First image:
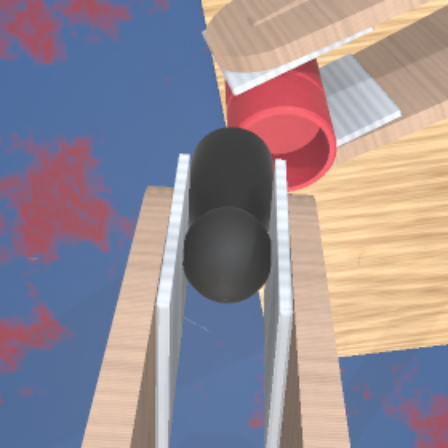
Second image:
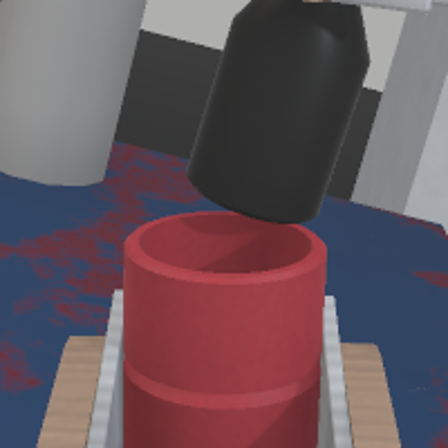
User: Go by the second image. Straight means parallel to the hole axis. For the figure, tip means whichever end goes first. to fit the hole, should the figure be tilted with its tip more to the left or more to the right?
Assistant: right
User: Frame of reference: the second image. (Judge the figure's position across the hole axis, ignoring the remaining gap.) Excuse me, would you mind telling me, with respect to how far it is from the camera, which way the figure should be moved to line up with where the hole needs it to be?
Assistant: Nearer the camera
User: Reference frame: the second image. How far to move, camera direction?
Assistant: 8 mm toward the camera.
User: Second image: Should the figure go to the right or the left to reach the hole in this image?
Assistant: The left
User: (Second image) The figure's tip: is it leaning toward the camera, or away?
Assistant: away
